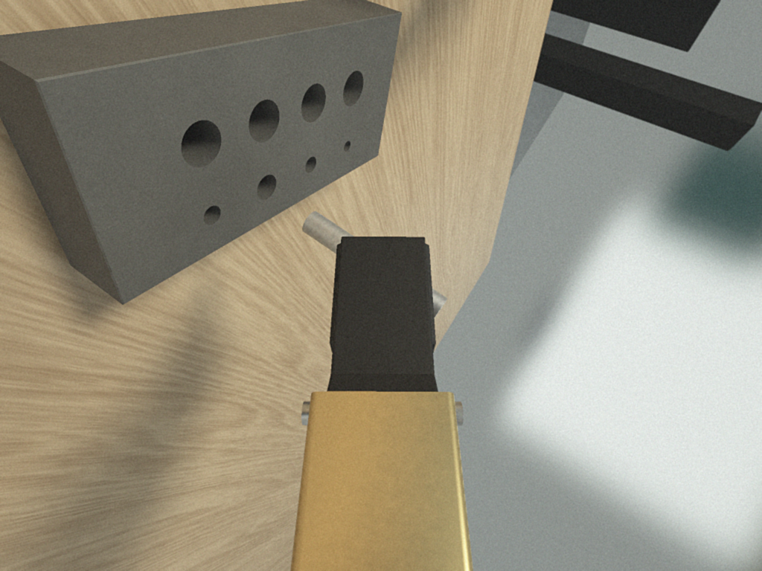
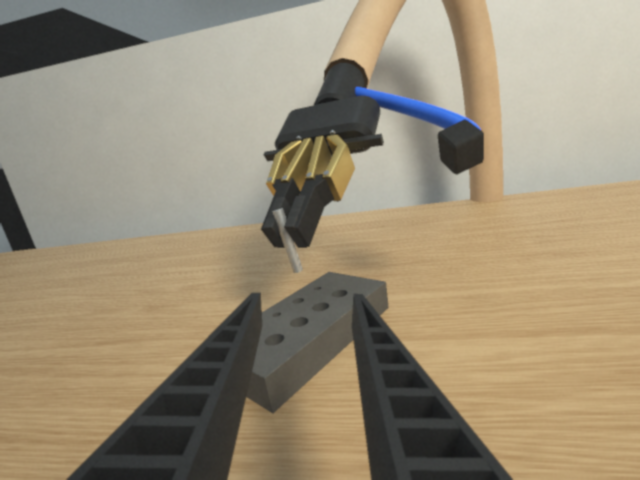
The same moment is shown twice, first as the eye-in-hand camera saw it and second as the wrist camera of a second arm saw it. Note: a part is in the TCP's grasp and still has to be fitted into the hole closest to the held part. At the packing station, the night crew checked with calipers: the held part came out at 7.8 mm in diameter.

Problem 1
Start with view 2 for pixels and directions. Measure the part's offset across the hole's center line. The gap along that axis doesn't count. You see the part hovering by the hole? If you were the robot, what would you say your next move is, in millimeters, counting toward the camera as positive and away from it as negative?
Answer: +3.0 mm
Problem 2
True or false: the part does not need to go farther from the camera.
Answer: True
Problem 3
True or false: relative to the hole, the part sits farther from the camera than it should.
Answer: True
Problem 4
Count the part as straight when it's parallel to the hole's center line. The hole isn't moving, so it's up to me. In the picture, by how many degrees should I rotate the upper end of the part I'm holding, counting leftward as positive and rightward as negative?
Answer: -8°
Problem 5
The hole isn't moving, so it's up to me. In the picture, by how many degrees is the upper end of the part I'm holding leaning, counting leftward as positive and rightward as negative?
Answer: 8°
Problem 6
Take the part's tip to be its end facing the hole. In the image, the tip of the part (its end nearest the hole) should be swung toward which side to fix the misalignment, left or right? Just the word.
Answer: left
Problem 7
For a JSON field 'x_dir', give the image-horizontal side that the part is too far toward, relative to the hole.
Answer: right
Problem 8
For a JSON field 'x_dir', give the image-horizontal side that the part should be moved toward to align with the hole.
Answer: left
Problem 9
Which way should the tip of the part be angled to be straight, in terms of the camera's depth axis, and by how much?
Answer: Away from the camera, 5°
